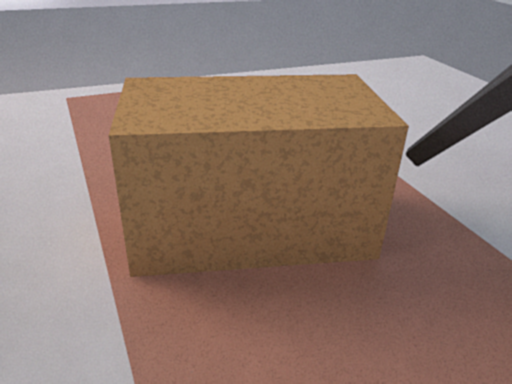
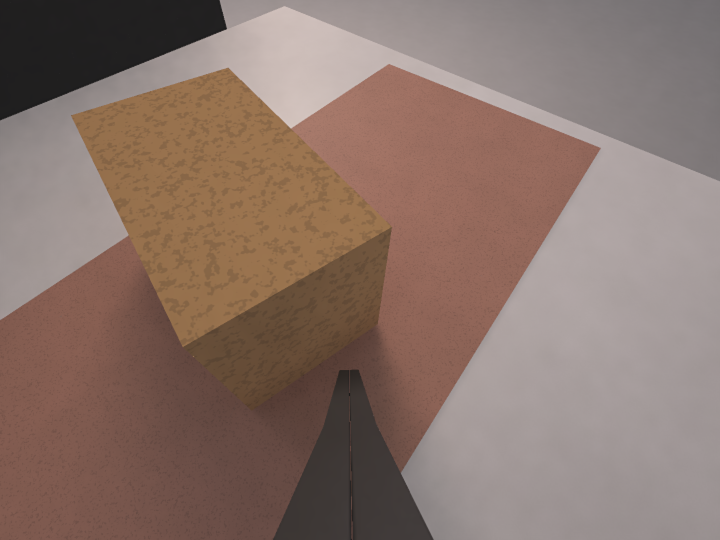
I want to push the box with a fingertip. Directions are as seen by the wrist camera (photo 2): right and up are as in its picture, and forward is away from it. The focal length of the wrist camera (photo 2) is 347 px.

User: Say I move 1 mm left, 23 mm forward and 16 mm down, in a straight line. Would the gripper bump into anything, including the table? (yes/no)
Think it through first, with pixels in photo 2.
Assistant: Path of the gripper's tip: (349, 383) to (349, 398)
Height above the table: 50 mm to 22 mm
Nothing is in the way.
Answer: no

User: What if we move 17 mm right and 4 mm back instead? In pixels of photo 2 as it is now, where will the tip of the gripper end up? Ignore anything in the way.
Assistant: (388, 385)

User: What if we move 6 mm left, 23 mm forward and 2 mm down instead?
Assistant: (339, 372)

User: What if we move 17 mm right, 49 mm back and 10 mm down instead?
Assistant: (401, 469)

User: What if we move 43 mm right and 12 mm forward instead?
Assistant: (440, 375)

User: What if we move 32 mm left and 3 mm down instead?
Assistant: (276, 389)

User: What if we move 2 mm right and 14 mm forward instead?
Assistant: (355, 373)

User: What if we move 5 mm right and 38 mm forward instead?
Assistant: (361, 360)

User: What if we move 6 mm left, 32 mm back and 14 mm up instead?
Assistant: (330, 373)
